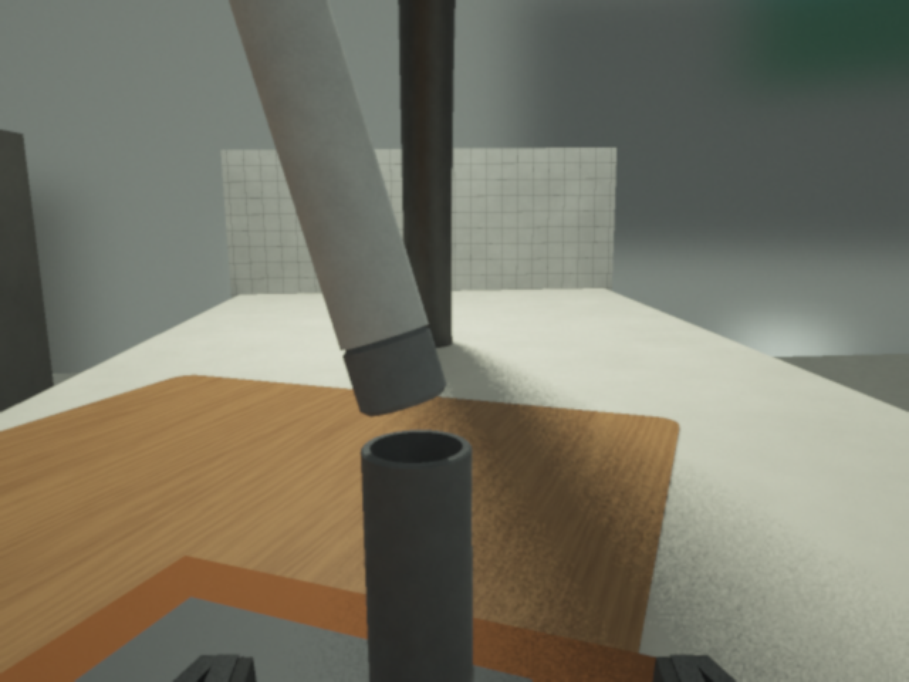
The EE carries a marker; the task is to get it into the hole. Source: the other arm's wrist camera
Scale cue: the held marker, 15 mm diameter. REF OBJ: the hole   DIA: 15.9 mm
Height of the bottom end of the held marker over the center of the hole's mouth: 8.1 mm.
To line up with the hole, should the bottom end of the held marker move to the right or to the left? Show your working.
Bottom at (405, 403), hole at (416, 446)
Gap along the axis ≈ 8.1 mm
Pushed straight in, it lands at (406, 450)
Its miss has a component of 10.0 px to the left
Scale that way ≈ 5.94 px/mm
Offset = 10.0 / 5.94 = 1.7 mm
Final answer: right
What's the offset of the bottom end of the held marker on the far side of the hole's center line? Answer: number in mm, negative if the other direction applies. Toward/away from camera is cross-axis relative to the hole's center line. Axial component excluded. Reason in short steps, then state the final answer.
Bottom at (405, 403), hole at (416, 446)
Gap along the axis ≈ 8.1 mm
Pushed straight in, it lands at (406, 450)
Its miss has a component of 3.5 px nearer to the camera
Scale that way ≈ 2.0 px/mm
Offset = 3.5 / 2.0 = 1.8 mm
Final answer: -1.8
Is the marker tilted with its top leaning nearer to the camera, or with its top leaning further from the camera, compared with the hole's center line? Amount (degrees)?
further, 7°
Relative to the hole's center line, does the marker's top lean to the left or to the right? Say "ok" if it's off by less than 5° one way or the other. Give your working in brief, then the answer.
Bottom at (405, 403)
50 mm back along its center line: (312, 107)
If it were straight, that would be at (397, 85)
The difference has a component of 88.5 px to the left
At about 6.46 px/mm, that's 88.5 / 6.46 = 13.7 mm
Its top leans asin(13.7 / 50) = 16° that way, so its bottom points to the right
Final answer: left
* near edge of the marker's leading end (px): (403, 409)
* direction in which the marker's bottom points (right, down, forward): [0.29, 0.95, 0.07]
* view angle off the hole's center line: 71°
